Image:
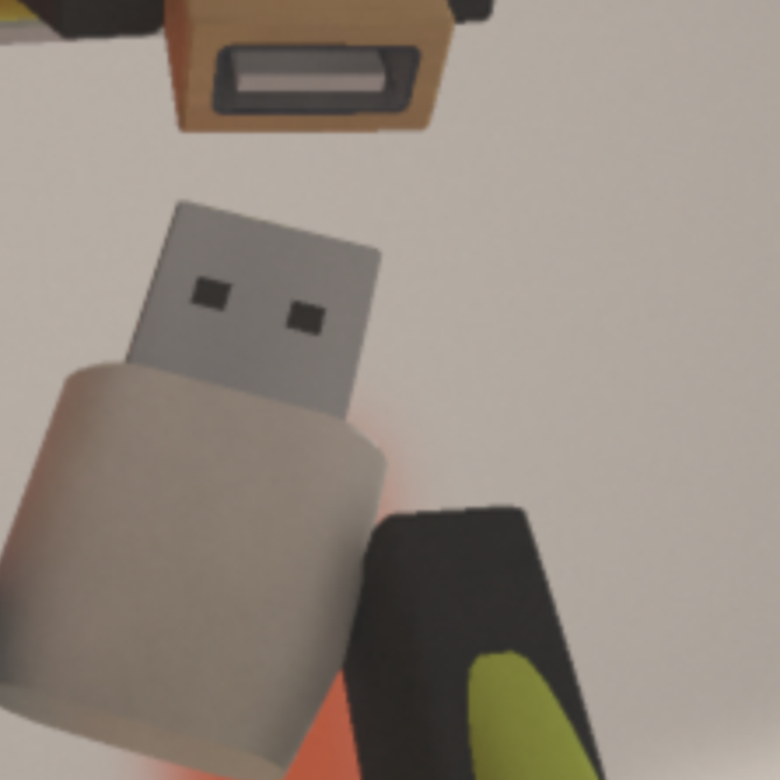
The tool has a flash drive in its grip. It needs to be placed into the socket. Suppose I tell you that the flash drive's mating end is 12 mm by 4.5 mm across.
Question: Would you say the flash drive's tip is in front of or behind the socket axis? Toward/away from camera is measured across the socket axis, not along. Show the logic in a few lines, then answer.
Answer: Tip at (276, 243), socket at (316, 80)
Gap along the axis ≈ 11.8 mm
Pushed straight in, it lands at (249, 108)
Its miss has a component of 12.2 px away from the viewer
Scale that way ≈ 11.71 px/mm
Offset = 12.2 / 11.71 = 1.0 mm
Answer: Behind
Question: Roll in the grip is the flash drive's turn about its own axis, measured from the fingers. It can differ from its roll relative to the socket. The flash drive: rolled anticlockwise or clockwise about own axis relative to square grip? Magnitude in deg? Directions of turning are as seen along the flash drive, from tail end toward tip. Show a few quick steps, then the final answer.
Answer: Across its tip, its midline runs from (176, 218) to (376, 269)
Square in the fingers, that would run from (176, 216) to (376, 270)
So it's rolled about 2° anticlockwise
Answer: Anticlockwise, 2°
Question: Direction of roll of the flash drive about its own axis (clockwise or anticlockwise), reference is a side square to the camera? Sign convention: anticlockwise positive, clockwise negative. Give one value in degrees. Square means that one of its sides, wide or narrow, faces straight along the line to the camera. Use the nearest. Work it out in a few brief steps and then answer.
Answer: Across its tip, its midline runs from (176, 218) to (376, 269)
Square to the camera, that would run from (176, 217) to (376, 270)
So it's rolled about 1° anticlockwise
Answer: +1
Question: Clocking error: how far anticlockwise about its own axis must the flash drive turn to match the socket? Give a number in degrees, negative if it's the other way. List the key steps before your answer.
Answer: Across its tip, its midline runs from (176, 218) to (376, 269)
Matched to the socket, that would run from (176, 218) to (376, 269)
So it's rolled about 0°
Answer: 0
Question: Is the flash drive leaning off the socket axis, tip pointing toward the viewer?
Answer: Yes
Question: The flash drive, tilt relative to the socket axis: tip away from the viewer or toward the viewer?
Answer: Toward
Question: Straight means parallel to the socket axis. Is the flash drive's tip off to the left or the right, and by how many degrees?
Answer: The right, 21°
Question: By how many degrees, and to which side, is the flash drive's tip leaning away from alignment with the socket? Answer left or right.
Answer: 21 degrees, right
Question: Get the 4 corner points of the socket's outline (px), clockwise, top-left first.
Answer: (224, 50), (415, 50), (402, 108), (217, 109)
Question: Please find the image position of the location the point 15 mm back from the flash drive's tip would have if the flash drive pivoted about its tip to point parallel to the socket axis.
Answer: (316, 463)
